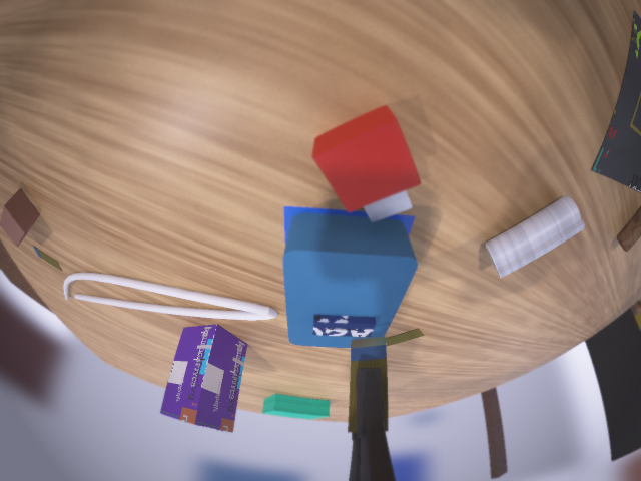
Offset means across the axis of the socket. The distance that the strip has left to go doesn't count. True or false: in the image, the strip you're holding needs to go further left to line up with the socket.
True
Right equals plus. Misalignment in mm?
10 mm
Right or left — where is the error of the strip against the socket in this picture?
Right
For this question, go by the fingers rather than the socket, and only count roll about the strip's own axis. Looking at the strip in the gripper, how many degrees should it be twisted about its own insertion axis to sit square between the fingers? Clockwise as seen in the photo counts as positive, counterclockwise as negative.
22°
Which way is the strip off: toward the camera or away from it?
Away from the camera, 6 mm.
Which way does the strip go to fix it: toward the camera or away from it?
Toward the camera, 6 mm.
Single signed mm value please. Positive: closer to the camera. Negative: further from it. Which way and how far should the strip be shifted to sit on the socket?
6
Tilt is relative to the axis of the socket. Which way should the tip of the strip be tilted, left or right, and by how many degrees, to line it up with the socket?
Left, 3 degrees
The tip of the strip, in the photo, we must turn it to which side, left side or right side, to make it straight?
left
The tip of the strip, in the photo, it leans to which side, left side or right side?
right
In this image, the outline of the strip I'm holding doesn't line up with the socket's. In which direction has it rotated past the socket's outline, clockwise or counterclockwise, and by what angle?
Counterclockwise, 22°.
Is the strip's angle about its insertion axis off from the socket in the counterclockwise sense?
Yes.
